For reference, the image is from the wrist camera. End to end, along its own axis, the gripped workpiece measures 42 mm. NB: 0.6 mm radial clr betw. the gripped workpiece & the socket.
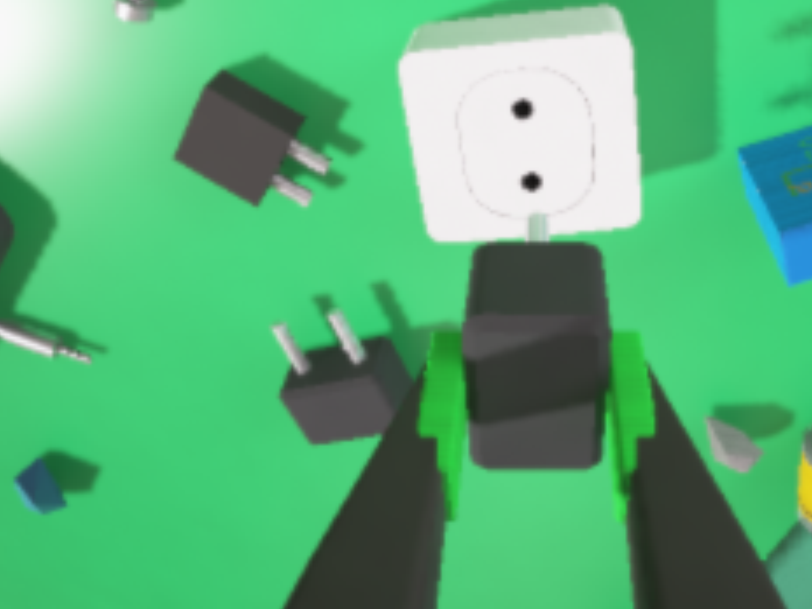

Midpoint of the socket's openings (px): (527, 146)
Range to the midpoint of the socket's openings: 19.1 cm
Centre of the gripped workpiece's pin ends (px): (537, 260)
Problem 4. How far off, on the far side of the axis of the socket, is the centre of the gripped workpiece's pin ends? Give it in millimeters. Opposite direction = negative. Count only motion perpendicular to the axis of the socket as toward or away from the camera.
+8.3
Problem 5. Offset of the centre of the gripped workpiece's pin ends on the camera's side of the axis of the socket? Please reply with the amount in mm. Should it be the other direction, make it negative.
-8.3
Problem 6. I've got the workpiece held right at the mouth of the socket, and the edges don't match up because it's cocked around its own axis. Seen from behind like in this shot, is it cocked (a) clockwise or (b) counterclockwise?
a
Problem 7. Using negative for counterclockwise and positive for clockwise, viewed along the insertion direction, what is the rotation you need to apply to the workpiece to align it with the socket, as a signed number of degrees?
-6°
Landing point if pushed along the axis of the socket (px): (536, 177)
